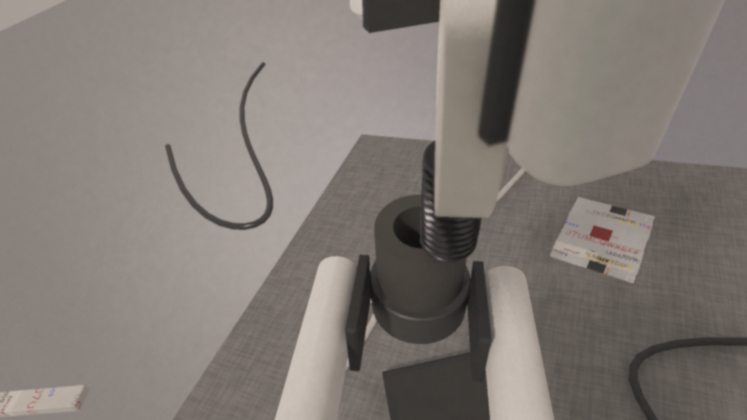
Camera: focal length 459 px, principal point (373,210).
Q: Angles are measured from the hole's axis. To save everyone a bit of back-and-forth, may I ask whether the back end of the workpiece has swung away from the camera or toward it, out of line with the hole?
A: Toward
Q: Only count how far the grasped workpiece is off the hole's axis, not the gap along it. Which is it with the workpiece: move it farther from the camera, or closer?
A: Move it farther from the camera, 3.5 mm.
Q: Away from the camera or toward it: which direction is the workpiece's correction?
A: Away from the camera.
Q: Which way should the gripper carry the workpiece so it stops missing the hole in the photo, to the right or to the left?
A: It should carry it to the left.
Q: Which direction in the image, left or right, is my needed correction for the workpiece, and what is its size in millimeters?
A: Left, 4.8 mm
